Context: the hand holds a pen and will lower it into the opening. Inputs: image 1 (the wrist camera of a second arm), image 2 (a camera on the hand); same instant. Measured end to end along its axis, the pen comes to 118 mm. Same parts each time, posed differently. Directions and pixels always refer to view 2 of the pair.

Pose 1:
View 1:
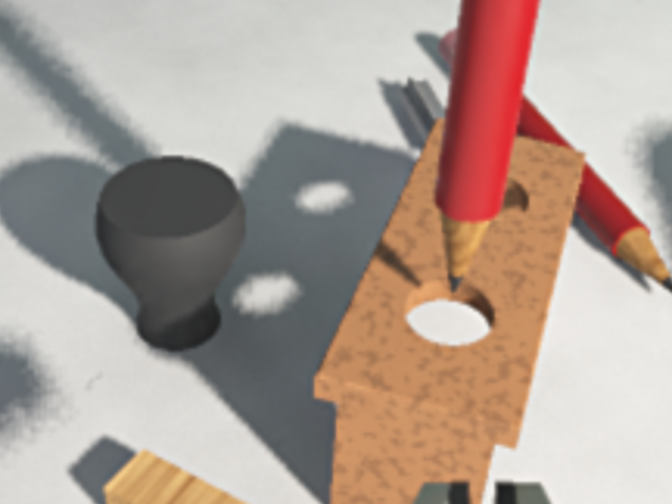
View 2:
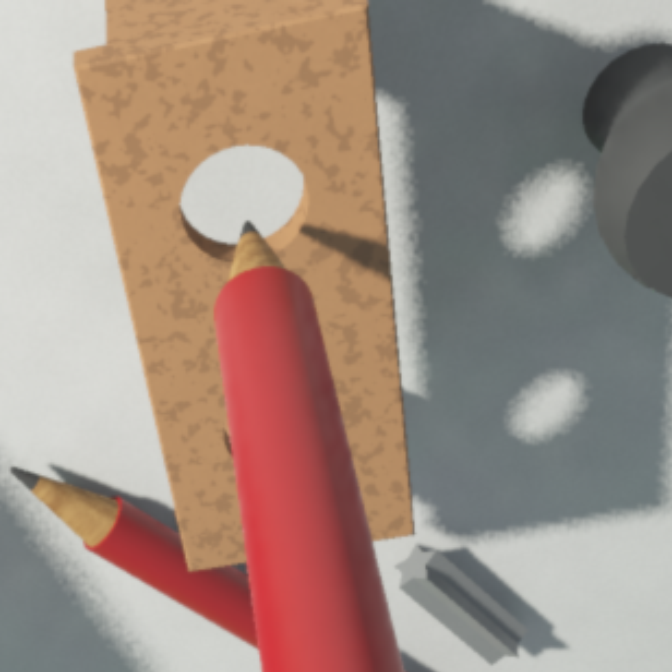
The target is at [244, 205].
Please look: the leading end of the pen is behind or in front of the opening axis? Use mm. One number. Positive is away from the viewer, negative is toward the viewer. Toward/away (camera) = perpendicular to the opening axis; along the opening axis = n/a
0.0

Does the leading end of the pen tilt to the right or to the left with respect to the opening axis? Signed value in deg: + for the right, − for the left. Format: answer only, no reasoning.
0

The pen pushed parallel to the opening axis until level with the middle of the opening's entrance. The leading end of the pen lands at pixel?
[244, 205]

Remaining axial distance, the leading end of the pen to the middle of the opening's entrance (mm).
4.8 mm

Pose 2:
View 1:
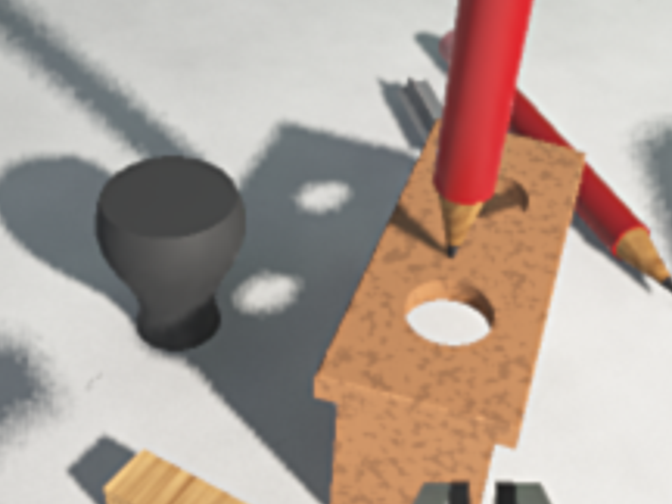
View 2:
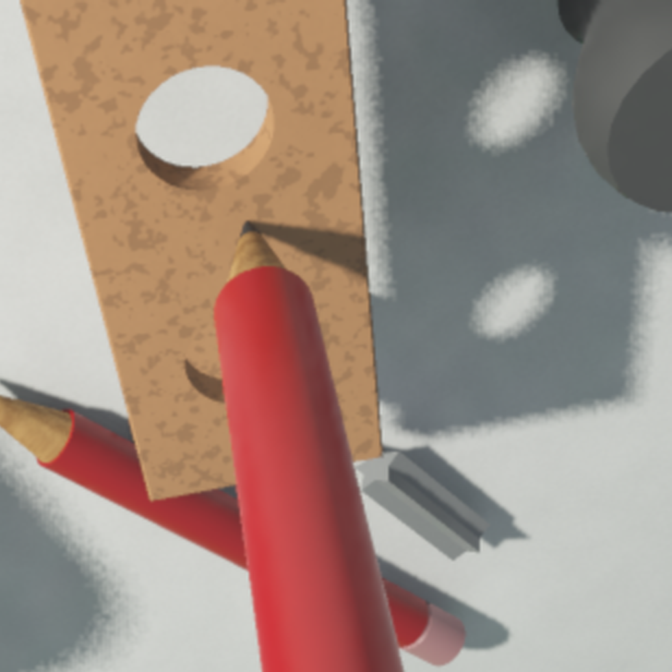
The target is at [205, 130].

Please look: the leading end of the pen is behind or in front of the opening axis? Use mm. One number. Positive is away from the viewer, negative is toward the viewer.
13.6

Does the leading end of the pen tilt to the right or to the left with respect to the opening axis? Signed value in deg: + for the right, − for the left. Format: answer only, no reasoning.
1

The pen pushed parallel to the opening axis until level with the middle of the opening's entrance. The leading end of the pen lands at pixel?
[247, 223]

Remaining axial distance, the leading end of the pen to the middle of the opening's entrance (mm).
0.2 mm

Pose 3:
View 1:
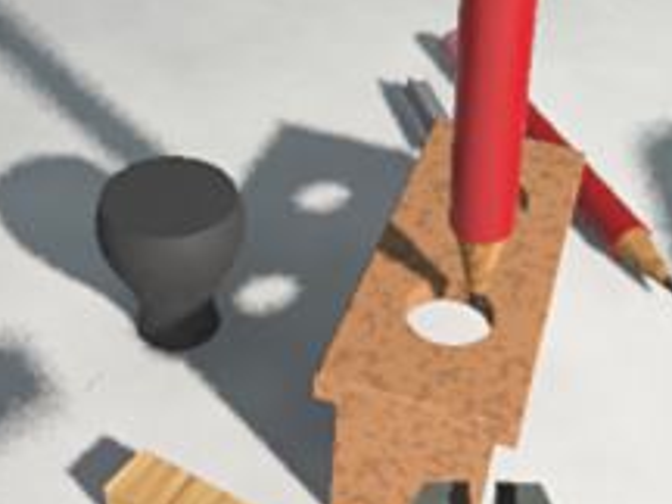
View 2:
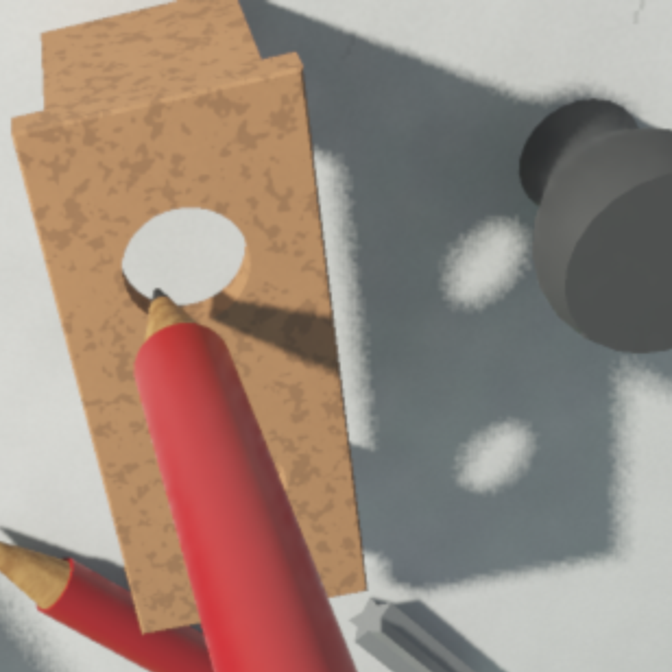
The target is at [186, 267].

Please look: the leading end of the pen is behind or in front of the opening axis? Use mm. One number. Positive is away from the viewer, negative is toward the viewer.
2.3

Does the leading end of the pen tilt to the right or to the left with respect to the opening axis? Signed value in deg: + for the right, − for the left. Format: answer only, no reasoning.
-4

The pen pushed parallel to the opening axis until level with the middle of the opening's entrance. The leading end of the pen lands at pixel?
[157, 290]

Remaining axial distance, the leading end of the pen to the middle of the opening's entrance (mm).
0.2 mm
